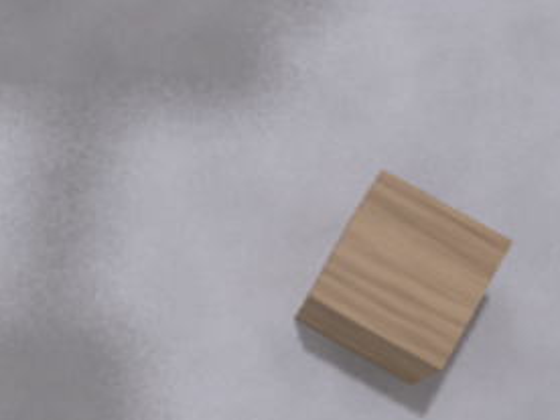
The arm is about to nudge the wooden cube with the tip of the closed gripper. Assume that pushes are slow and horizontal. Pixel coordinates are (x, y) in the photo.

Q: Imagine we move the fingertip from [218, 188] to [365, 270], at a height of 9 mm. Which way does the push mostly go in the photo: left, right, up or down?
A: right

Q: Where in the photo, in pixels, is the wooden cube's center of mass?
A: [397, 282]

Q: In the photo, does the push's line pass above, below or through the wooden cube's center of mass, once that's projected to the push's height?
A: Through it

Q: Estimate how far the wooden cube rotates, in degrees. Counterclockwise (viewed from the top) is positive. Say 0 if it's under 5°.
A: 0
